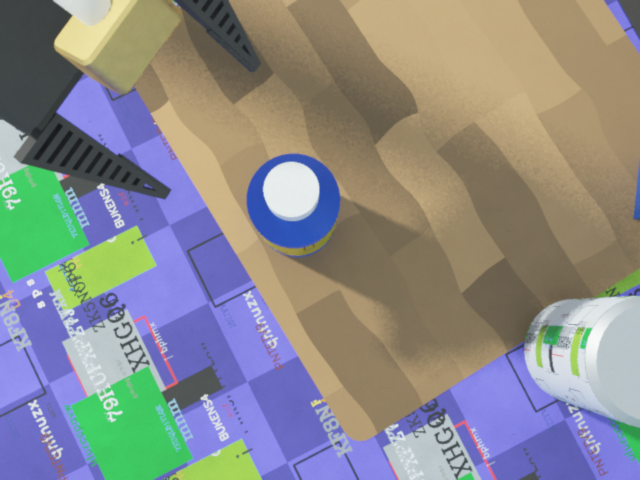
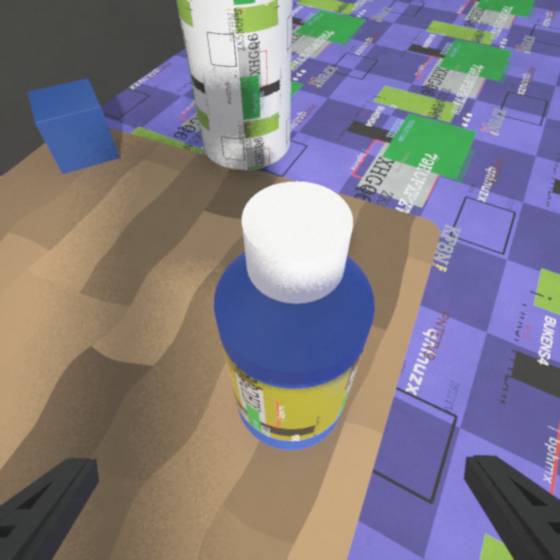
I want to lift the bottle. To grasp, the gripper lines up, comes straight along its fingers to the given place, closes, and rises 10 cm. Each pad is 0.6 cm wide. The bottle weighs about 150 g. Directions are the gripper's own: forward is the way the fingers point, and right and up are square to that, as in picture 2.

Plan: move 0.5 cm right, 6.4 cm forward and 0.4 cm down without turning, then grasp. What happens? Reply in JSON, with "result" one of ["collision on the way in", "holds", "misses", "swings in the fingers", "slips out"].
{"result": "holds"}

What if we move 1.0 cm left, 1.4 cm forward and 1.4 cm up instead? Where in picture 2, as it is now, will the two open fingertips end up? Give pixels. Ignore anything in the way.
[76, 377] and [401, 375]

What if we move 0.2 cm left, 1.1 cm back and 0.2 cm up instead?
[60, 502] and [480, 500]
